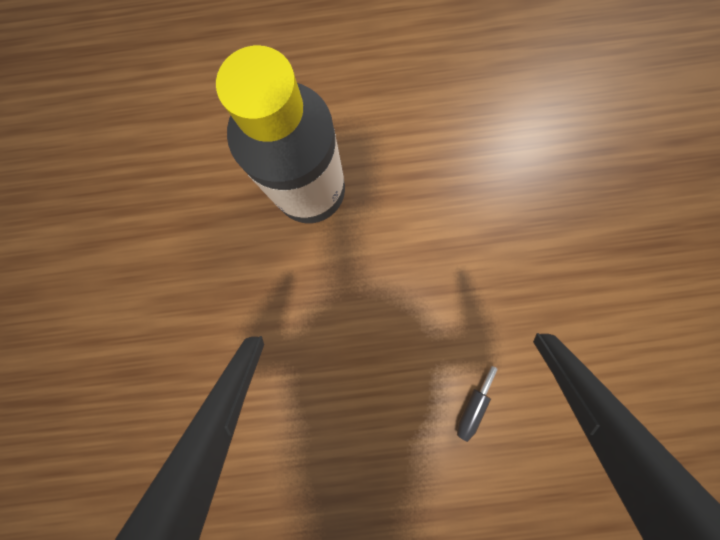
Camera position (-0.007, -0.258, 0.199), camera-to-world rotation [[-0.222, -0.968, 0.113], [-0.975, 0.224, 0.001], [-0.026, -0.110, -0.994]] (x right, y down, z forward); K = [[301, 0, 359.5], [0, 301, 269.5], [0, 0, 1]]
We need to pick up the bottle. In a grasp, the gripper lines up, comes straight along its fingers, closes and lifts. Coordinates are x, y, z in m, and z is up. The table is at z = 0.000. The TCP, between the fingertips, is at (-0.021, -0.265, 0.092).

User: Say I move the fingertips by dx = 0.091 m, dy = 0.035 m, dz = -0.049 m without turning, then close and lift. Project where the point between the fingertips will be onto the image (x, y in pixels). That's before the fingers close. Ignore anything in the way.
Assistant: (286, 175)

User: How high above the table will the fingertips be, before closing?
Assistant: 0.042 m

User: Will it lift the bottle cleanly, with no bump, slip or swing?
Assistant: Yes

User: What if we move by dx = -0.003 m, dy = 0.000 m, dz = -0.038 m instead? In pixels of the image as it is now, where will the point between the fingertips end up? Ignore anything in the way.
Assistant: (391, 336)

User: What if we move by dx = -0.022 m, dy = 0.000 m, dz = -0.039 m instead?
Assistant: (400, 375)

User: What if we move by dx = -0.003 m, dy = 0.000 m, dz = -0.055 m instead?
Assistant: (388, 332)

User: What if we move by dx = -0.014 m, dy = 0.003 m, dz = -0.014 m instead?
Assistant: (395, 373)

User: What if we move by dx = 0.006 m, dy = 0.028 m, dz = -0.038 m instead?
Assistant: (328, 329)

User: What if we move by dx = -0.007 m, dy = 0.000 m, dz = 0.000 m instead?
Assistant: (402, 359)

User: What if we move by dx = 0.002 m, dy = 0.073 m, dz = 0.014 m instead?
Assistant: (164, 392)

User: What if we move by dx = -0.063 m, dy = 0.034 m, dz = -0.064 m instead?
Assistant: (352, 456)
